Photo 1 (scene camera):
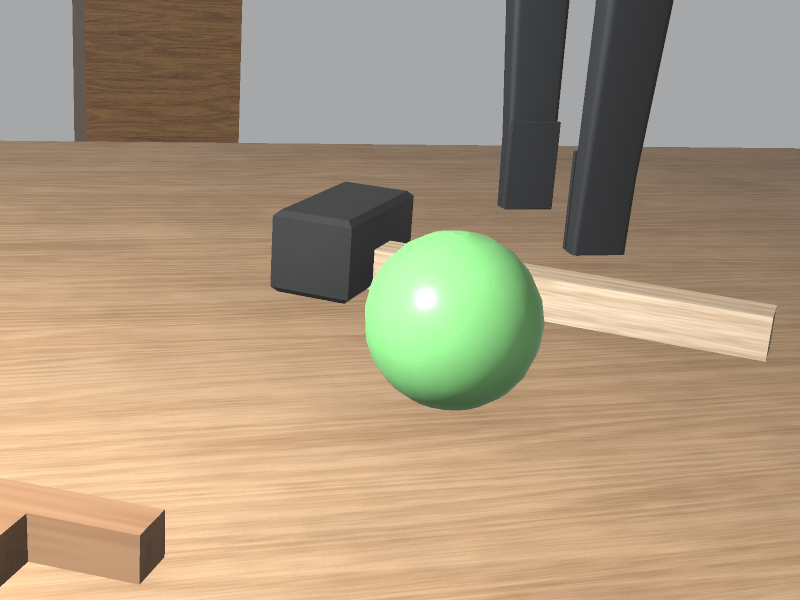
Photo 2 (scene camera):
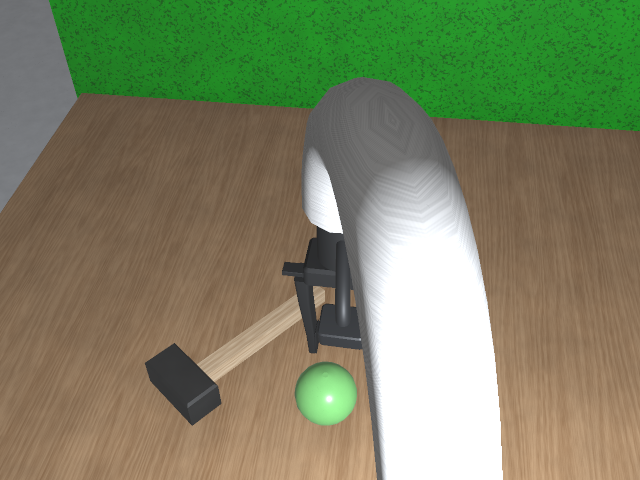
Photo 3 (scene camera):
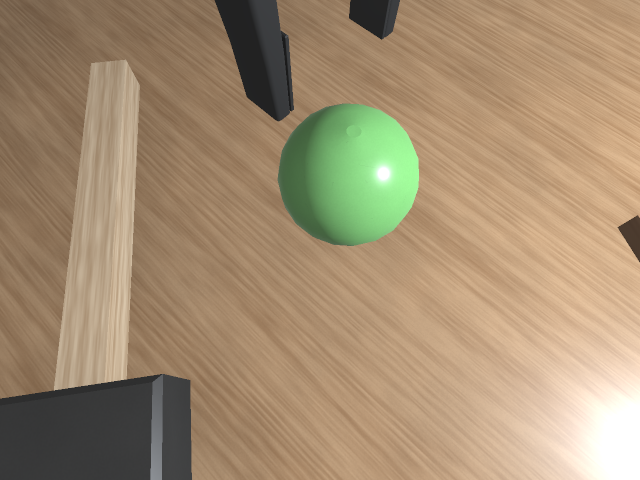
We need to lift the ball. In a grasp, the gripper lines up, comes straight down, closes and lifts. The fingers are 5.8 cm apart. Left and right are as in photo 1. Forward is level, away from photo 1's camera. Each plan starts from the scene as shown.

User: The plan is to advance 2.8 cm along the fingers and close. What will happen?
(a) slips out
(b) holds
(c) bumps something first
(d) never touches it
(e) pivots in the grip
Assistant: c

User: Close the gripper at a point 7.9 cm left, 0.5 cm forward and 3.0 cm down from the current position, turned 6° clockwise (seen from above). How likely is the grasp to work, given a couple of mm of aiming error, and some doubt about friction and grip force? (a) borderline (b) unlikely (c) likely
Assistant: b
